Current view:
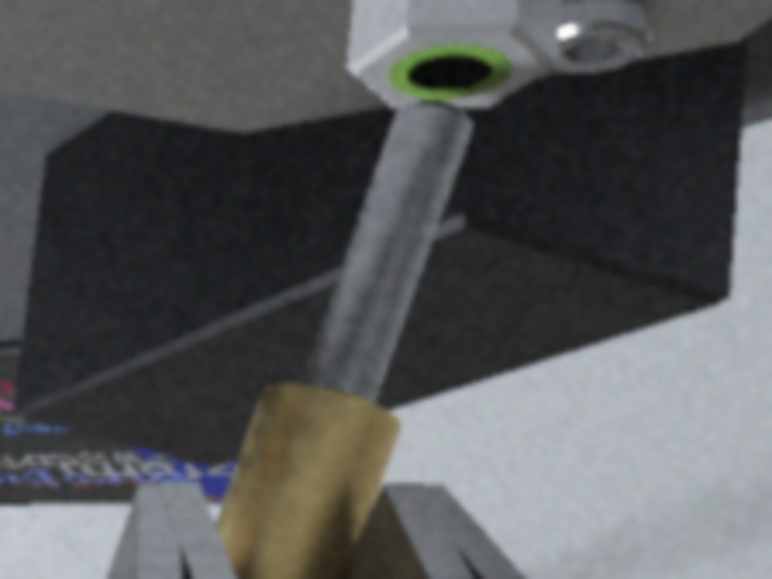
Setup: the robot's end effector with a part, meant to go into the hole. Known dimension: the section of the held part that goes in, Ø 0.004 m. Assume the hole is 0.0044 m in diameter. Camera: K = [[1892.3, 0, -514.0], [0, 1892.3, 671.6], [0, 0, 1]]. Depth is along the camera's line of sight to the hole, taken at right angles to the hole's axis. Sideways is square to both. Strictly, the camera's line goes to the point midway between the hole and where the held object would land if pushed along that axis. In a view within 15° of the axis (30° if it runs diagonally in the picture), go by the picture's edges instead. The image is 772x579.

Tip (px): (437, 111)
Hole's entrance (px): (449, 72)
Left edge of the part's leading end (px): (411, 107)
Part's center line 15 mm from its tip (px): (348, 360)
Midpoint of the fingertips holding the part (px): (257, 562)
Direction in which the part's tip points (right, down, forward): [0.34, -0.94, 0.02]
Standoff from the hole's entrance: 2 mm
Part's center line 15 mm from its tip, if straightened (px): (413, 363)
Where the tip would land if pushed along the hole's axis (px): (440, 78)
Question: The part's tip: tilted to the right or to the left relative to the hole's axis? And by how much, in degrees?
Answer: Right, 13°
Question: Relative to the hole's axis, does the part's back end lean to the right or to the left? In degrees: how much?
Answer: Left, 13°
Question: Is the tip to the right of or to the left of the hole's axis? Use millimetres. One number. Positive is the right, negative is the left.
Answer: 0
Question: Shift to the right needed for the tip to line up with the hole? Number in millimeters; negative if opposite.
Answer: 0
